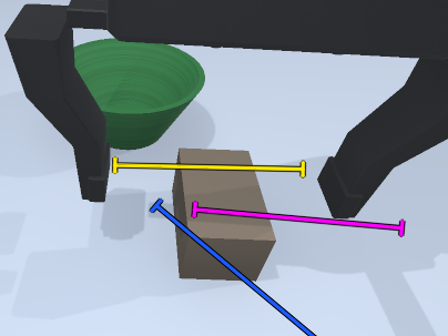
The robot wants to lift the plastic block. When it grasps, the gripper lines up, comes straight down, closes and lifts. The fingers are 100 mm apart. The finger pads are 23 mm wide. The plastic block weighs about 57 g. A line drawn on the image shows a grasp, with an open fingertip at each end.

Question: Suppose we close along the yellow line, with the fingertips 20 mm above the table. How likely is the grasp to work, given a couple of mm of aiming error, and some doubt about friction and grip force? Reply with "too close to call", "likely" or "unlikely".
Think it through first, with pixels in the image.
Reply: Open fingertips: [115, 165] and [303, 169]
Way in: clear.
The fingers overlap it by 11 mm from their tips.
Width at the pads: 35 mm
Once gripped, the pads press on it head-on.
Weight: about 57 g
Center of mass: [215, 211], 25 mm horizontally from the middle of where it's gripped
The pads can hold that.
Answer: likely
